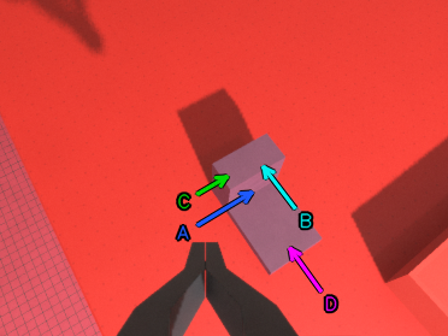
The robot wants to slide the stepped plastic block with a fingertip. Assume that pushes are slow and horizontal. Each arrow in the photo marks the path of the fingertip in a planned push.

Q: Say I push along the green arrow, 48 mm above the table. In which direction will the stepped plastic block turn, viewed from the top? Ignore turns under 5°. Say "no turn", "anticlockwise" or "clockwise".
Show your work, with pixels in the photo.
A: The push goes from [197, 193] to [226, 177].
In the photo, it goes mostly right.
The center of mass is at [255, 191]. Projected to the push's height, it's at [259, 179].
The push's line passes above the center of mass.
Pushing right, above the center of mass, turns it clockwise.
Answer: clockwise
